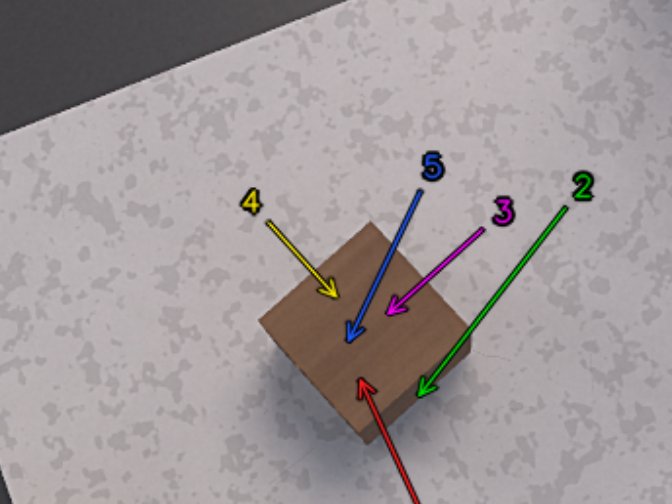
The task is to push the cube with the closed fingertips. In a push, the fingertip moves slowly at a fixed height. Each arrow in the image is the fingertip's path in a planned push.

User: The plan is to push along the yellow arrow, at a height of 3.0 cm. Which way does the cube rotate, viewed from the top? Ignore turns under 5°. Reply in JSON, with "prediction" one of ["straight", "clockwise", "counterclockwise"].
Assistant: {"prediction": "straight"}
